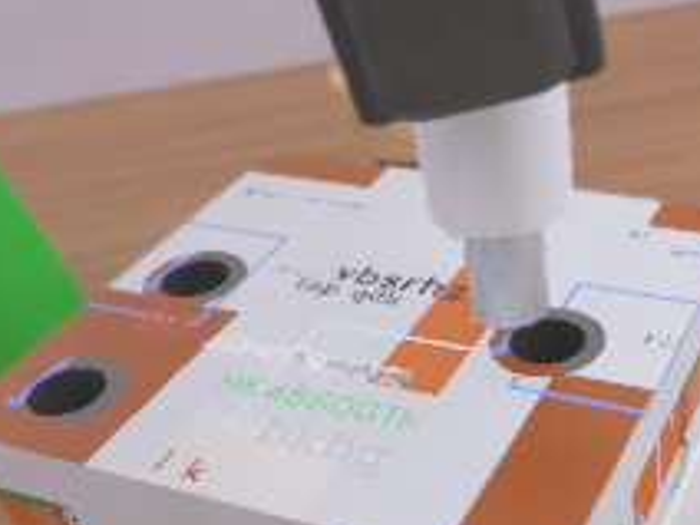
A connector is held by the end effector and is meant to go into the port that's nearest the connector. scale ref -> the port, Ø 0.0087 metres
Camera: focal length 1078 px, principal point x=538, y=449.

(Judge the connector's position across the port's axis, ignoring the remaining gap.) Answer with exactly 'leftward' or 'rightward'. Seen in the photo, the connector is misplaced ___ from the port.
leftward
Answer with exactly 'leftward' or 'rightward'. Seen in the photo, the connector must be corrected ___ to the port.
rightward
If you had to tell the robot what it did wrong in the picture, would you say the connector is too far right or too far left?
I'd say it's too far left.
